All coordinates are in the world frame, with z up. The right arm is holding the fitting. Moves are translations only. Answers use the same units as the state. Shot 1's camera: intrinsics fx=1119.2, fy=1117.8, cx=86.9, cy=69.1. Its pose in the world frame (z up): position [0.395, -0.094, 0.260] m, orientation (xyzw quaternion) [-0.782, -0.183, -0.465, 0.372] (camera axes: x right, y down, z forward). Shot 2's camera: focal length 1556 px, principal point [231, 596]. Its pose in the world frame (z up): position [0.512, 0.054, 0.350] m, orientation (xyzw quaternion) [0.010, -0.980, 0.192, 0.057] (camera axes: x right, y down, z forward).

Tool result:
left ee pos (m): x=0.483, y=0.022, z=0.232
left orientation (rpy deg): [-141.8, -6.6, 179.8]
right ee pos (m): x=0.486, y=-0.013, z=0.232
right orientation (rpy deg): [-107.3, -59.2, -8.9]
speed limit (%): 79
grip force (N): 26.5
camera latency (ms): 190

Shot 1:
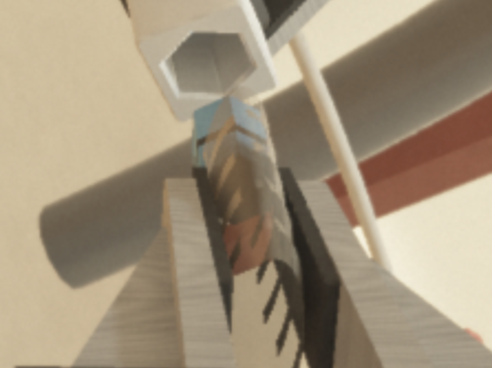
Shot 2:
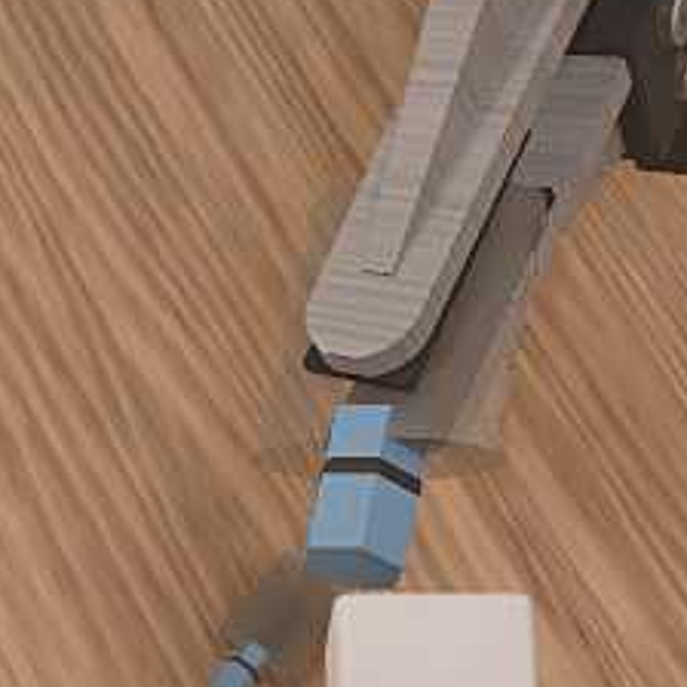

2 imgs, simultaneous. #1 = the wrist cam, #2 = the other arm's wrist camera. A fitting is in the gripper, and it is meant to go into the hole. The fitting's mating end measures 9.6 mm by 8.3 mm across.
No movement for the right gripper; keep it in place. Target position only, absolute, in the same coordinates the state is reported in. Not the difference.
x=0.486, y=-0.013, z=0.232

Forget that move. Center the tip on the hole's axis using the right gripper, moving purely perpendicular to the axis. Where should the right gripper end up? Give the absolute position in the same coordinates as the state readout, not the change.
x=0.480, y=-0.013, z=0.233
